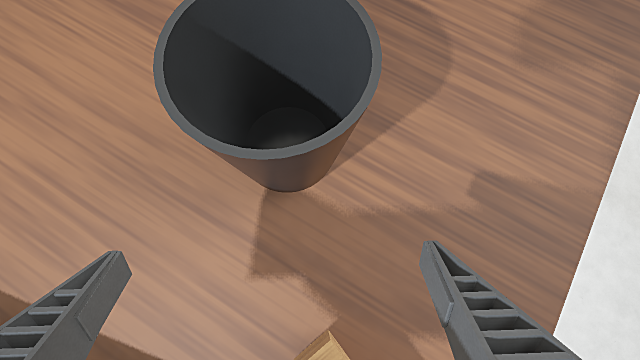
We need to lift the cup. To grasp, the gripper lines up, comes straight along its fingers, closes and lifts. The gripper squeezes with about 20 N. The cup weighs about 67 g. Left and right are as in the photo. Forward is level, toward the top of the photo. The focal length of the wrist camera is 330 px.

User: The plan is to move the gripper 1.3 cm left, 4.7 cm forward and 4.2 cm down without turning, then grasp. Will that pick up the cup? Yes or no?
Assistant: No
